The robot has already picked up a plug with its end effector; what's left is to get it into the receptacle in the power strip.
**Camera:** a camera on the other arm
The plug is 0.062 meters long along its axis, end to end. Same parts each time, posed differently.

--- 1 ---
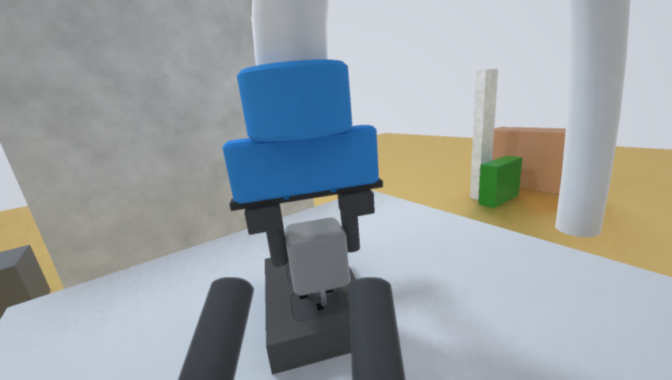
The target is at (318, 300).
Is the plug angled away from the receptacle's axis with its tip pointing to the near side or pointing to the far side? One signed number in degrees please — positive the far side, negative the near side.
0
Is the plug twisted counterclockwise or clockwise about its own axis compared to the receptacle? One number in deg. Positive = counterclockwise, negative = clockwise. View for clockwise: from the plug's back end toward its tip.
-2
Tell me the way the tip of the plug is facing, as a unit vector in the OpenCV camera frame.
[0.09, 0.95, 0.30]

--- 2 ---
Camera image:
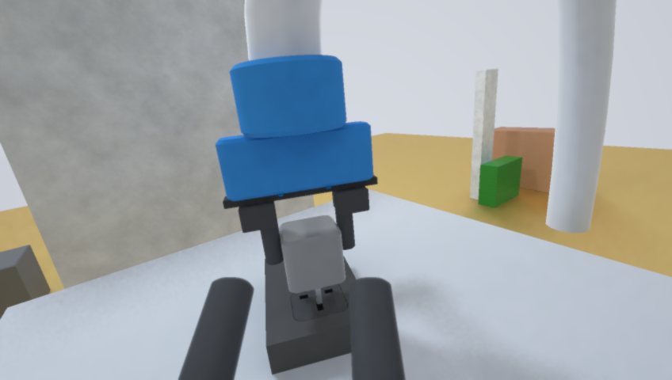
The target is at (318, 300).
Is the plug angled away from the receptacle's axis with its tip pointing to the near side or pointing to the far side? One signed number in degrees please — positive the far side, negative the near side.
0
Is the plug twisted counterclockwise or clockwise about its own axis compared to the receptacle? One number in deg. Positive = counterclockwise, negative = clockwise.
0
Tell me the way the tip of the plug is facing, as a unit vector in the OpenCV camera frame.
[0.09, 0.95, 0.30]

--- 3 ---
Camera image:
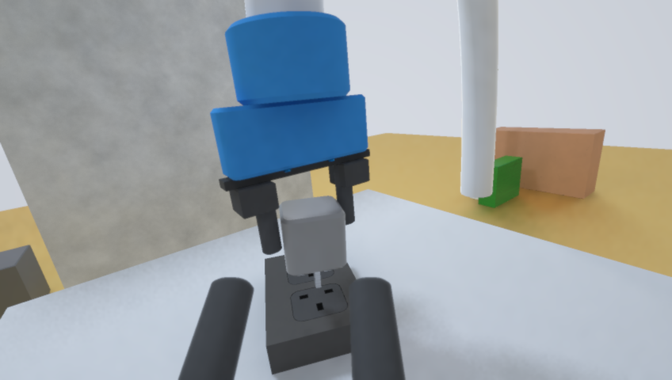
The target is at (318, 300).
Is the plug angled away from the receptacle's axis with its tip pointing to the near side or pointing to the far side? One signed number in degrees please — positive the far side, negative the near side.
2
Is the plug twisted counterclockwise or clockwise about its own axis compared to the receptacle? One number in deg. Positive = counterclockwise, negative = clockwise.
0
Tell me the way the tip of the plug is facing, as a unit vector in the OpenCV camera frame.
[0.05, 0.94, 0.33]

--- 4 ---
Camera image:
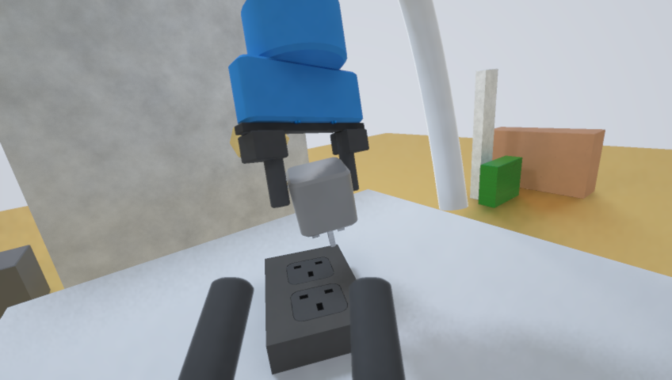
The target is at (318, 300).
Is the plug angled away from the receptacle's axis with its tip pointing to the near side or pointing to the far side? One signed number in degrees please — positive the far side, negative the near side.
7
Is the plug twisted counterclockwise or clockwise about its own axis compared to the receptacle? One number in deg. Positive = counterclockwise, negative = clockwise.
-1
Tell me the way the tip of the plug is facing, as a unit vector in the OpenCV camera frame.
[0.17, 0.89, 0.42]

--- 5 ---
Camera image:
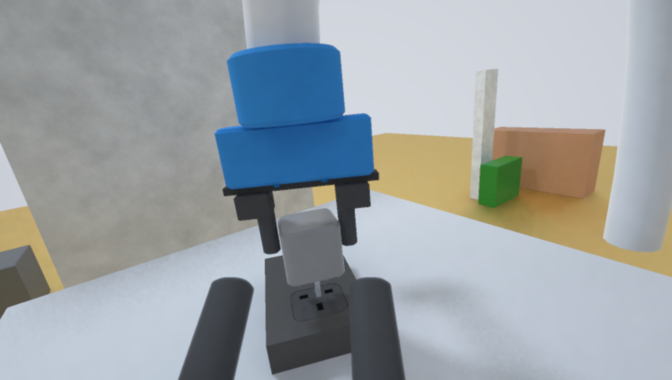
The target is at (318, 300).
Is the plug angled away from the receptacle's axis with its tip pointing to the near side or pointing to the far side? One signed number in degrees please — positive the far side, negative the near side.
0
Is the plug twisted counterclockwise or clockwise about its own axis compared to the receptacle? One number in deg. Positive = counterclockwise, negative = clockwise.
0
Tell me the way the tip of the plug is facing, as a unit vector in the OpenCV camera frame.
[0.10, 0.95, 0.30]

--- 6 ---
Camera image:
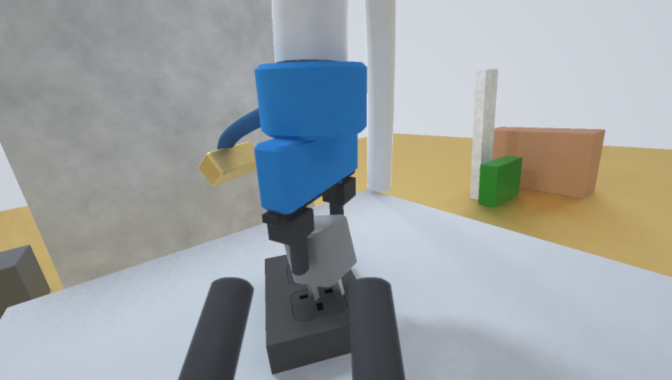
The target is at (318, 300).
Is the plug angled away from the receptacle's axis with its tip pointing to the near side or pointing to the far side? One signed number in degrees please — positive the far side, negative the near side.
-8
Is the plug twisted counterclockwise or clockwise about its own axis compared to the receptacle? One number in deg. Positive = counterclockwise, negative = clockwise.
44
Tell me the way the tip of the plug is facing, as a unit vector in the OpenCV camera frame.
[0.23, 0.96, 0.18]

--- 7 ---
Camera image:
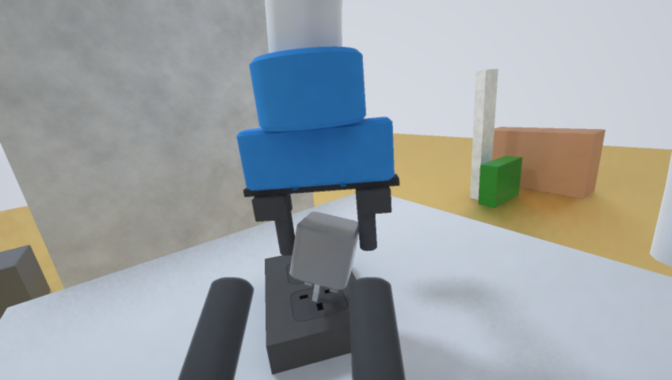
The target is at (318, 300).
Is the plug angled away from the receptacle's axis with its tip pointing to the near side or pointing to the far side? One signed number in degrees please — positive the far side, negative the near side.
-2
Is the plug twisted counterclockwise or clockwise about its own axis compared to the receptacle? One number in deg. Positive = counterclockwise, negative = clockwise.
-25
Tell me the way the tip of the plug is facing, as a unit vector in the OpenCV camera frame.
[-0.17, 0.96, 0.23]

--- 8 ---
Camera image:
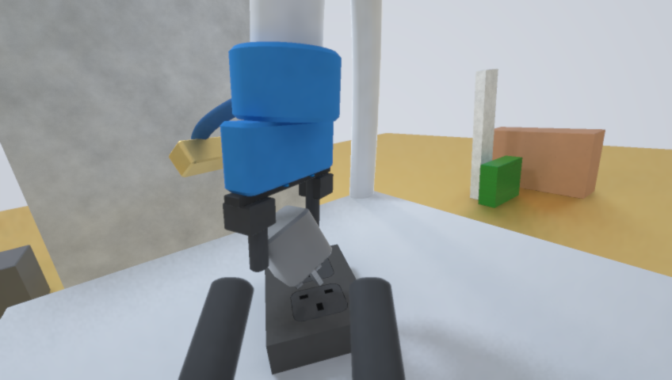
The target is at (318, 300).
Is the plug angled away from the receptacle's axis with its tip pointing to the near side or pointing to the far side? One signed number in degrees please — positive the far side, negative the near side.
1
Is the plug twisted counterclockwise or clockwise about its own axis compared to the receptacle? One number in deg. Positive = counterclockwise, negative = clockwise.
24
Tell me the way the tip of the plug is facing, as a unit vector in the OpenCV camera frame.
[0.45, 0.82, 0.34]
